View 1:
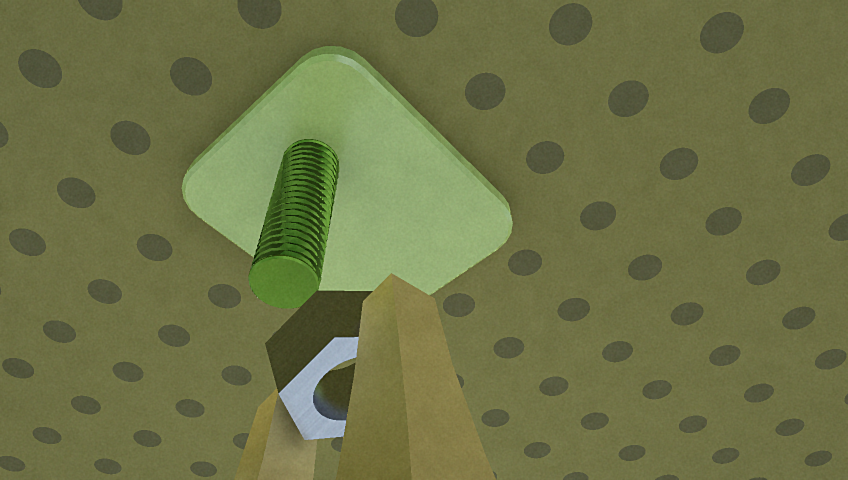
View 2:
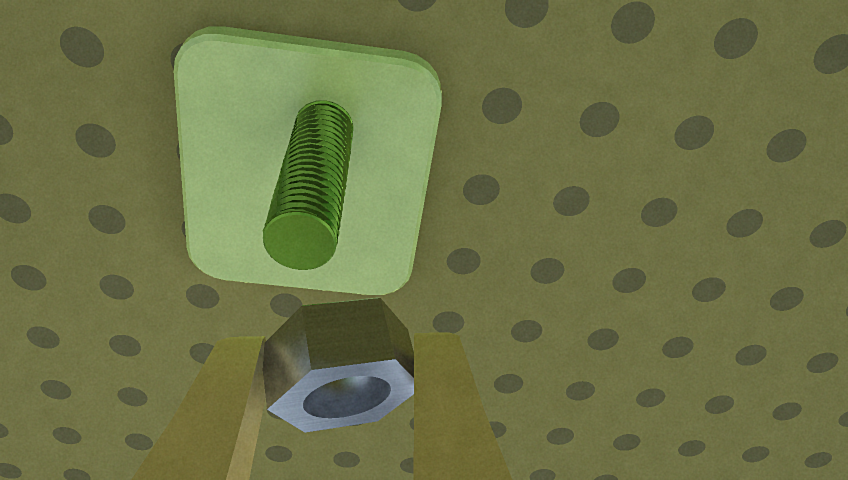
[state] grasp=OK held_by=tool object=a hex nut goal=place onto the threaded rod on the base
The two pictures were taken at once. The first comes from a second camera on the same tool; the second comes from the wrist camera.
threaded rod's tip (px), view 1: (283, 284)
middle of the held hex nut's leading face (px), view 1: (338, 339)
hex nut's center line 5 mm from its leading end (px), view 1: (348, 367)
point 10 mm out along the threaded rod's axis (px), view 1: (271, 336)
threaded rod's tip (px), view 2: (299, 243)
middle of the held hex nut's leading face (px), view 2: (335, 335)
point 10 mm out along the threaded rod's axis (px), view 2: (288, 294)
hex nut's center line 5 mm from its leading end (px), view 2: (342, 371)
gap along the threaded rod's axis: 0.0104 m
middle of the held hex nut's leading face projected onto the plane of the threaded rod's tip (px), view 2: (342, 280)
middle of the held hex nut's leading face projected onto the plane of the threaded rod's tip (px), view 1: (344, 284)

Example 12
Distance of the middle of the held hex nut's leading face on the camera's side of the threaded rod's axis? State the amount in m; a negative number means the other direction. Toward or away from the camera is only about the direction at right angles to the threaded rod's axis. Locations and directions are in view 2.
-0.0053

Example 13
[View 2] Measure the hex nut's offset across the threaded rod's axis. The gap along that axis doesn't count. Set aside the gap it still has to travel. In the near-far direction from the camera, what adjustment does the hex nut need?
Move it nearer the camera.

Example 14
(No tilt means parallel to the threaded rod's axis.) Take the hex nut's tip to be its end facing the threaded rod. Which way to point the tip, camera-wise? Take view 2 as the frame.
Away from the camera.

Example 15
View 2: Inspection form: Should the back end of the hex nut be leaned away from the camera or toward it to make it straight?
The back end should be leaned 12° toward the camera.

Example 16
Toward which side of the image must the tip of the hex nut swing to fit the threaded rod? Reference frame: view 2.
Right

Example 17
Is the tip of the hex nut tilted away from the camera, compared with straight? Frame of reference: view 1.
Yes

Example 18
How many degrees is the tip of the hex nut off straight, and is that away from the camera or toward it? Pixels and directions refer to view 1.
5°, away from the camera
